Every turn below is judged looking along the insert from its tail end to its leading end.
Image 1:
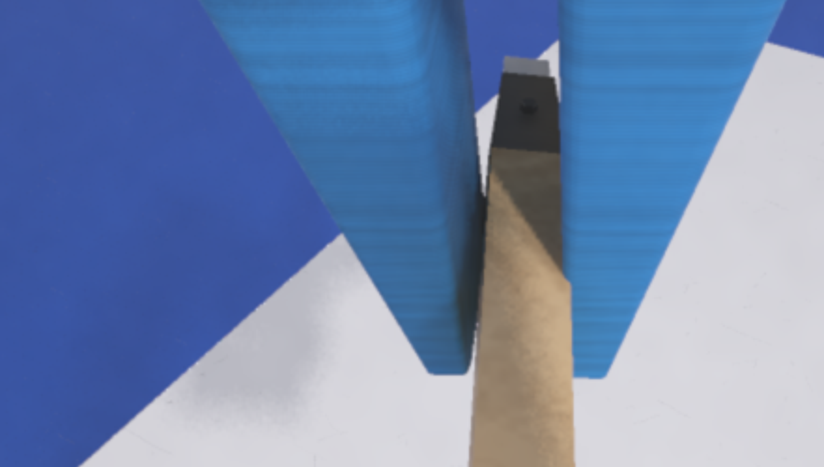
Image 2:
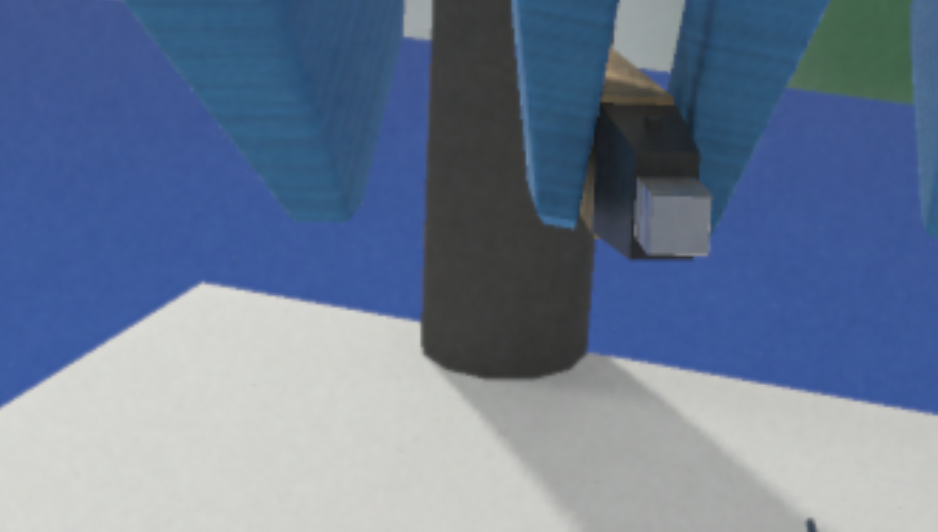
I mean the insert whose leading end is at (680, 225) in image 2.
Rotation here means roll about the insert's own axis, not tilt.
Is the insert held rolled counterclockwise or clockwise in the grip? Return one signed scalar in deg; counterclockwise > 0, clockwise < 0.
-8
